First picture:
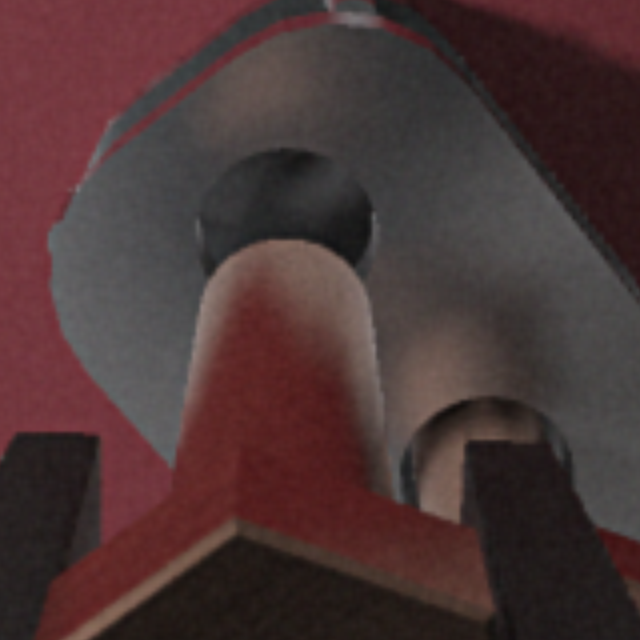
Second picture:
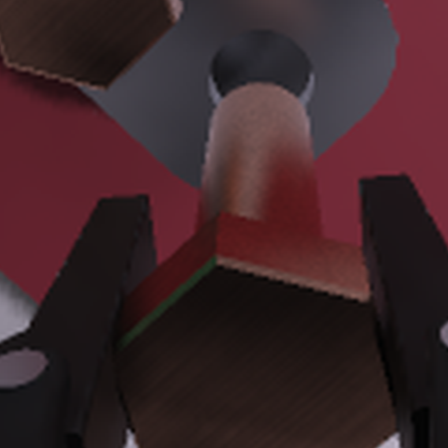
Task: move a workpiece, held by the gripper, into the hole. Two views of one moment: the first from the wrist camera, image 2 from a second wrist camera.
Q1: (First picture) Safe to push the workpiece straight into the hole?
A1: Yes. It's lined up and straight, so guide it straight in.
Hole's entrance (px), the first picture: [286, 236]
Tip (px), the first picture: [285, 321]
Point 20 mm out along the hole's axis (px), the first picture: [285, 305]
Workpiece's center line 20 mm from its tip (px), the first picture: [283, 416]
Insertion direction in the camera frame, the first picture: [0.01, -0.27, 0.96]
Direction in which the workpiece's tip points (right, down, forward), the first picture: [0.01, -0.27, 0.96]
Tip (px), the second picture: [260, 130]
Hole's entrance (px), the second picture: [260, 80]
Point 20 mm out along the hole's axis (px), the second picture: [260, 121]
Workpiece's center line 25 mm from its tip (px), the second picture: [258, 204]
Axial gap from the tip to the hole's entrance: 24 mm
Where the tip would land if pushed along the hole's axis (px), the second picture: [260, 80]
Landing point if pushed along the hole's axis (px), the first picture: [286, 237]
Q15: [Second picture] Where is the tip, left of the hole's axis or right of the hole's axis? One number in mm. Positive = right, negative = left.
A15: 0
